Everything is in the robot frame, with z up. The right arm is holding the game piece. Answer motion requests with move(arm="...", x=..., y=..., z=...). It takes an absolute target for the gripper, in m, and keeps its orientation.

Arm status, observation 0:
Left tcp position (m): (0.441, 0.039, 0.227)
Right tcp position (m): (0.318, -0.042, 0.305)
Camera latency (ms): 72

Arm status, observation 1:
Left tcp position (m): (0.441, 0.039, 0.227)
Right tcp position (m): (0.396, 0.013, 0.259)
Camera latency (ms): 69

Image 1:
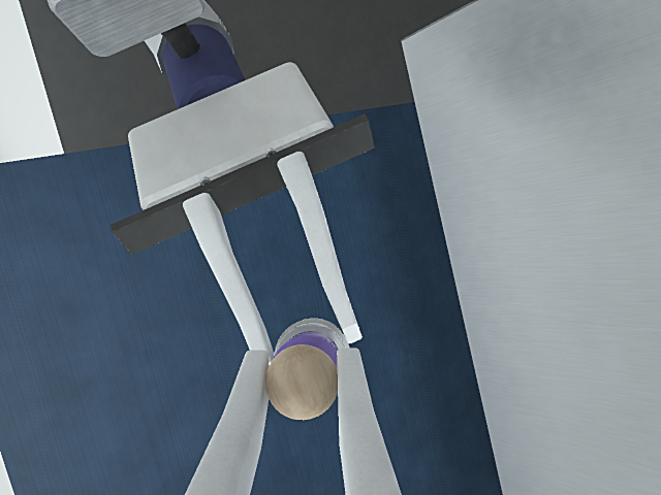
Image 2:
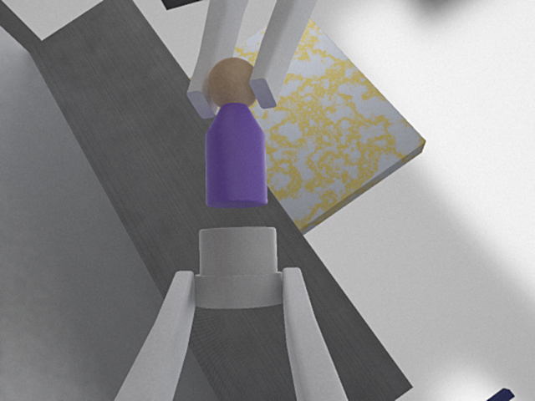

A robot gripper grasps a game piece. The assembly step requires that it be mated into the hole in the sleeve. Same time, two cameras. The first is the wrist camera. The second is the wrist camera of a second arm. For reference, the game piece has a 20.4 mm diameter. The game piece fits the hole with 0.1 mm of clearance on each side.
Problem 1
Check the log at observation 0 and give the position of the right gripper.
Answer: (0.318, -0.042, 0.305)
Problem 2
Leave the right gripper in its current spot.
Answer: move(arm="right", x=0.396, y=0.013, z=0.259)
